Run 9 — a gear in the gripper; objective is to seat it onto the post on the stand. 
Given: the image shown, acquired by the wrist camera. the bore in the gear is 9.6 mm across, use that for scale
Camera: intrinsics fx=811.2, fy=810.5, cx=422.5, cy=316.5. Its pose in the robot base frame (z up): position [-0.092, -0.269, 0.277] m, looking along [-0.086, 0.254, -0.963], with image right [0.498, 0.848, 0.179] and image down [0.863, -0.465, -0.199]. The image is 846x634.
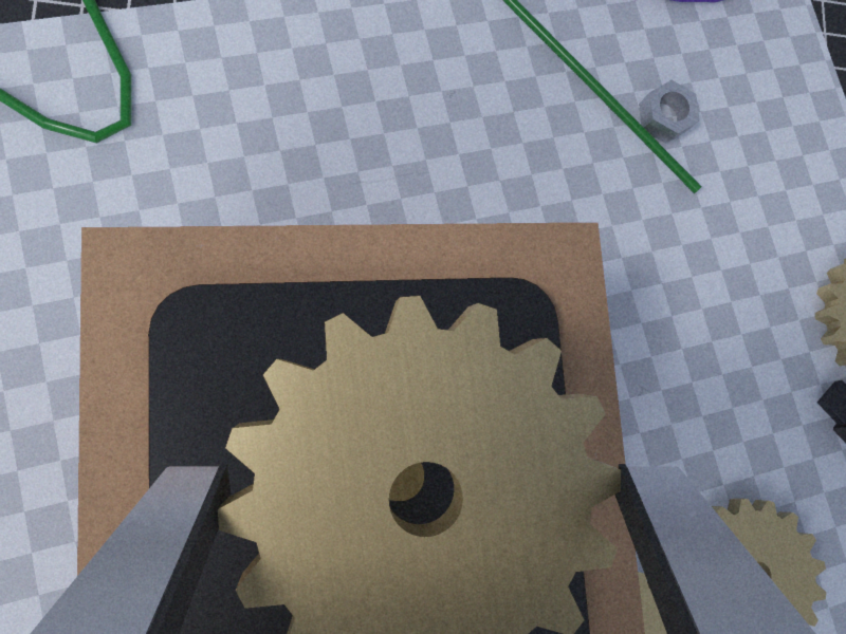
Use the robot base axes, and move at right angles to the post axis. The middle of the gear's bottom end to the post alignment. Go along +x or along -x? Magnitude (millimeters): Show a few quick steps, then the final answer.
Move right ≈ 1.5 mm, along [0.51, 0.86, 0.00]
Move down in the image ≈ -2.2 mm, along [0.86, -0.51, 0.00]
x: 1.5 × 0.51 + -2.2 × 0.86 = -1.1 mm
=> -x, 1.1 mm
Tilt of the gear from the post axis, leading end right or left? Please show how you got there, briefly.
Leading end at (419, 489)
10 mm back along its center line: (428, 502)
If it were straight, that would be at (433, 489)
The difference has a component of 5.4 px left
At about 7.77 px/mm, that's 5.4 / 7.77 = 0.7 mm
Its rear end leans asin(0.7 / 10) = 4° that way, so its leading end points right
=> Right
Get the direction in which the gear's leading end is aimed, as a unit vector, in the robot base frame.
[-0.10, 0.14, -0.99]
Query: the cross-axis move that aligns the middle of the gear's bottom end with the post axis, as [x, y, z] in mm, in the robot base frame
[-1.1, 2.4, 0.0]
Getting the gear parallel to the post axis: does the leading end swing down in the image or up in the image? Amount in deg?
Down, 9 degrees
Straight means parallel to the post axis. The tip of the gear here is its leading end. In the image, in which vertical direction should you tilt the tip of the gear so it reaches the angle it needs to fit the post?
Down
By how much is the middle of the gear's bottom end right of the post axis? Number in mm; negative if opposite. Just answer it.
-1.5
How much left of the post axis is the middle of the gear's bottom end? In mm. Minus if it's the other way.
1.5
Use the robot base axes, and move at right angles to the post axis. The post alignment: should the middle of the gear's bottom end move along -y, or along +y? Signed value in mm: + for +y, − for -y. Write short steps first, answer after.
Move right ≈ 1.5 mm, along [0.51, 0.86, 0.00]
Move down in the image ≈ -2.2 mm, along [0.86, -0.51, 0.00]
y: 1.5 × 0.86 + -2.2 × -0.51 = 2.4 mm
=> 2.4
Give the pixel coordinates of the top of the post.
(399, 475)
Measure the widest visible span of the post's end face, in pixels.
51 px
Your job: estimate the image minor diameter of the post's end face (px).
49 px
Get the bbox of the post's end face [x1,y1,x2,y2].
[375, 450, 424, 501]
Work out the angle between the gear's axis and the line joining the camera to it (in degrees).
11 degrees
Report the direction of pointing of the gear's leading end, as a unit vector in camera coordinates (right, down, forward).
[-0.11, 0.04, 0.99]
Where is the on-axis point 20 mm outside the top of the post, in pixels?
(420, 474)
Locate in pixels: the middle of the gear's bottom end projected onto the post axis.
(430, 473)
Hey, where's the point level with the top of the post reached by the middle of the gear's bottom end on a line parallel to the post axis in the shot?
(391, 488)
